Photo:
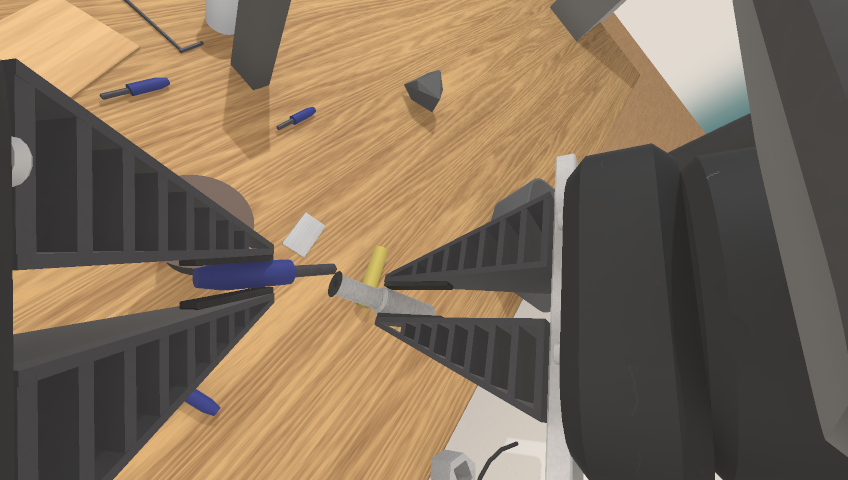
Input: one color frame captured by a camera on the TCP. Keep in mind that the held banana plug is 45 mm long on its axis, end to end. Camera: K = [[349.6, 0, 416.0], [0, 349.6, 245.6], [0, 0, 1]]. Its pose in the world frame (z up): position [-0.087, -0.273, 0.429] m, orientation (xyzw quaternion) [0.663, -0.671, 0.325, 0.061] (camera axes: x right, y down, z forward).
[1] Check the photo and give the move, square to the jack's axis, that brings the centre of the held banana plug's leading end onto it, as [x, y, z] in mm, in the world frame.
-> [-4.4, 1.5, -2.0]

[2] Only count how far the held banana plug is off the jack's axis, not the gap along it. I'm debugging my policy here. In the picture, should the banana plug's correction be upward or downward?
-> Downward

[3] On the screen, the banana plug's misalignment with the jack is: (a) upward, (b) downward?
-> (a) upward

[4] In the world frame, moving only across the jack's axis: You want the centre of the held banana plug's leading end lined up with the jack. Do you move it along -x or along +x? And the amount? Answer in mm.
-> 4.4 mm -x

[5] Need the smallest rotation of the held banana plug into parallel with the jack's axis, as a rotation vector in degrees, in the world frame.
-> [-5, 6, -25]

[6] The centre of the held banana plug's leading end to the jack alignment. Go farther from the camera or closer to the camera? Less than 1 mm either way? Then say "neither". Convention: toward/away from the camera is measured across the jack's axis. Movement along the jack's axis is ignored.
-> neither

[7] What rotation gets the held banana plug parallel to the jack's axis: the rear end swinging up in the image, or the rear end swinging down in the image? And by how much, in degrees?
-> 20° up

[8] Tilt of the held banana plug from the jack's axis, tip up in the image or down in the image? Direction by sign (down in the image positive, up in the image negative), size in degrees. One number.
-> -20

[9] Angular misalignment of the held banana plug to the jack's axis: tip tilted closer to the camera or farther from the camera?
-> Farther

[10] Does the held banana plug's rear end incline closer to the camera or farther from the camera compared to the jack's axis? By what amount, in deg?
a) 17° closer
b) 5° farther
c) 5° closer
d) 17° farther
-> a

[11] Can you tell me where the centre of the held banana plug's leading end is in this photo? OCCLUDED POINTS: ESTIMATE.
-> [334, 268]

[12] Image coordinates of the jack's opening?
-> [335, 284]

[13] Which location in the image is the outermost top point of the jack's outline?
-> [337, 278]

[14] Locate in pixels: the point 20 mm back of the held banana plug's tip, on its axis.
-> [283, 272]

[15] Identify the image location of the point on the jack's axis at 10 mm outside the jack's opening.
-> [310, 275]

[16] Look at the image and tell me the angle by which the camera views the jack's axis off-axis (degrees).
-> 67

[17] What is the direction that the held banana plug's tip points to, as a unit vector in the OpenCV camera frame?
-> [0.65, -0.01, 0.76]

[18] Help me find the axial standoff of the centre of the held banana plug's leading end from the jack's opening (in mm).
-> 2.5

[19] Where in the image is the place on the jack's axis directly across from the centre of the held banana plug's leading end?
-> [329, 281]

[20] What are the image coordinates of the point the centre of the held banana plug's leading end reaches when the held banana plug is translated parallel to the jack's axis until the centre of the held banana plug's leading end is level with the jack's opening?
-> [340, 271]
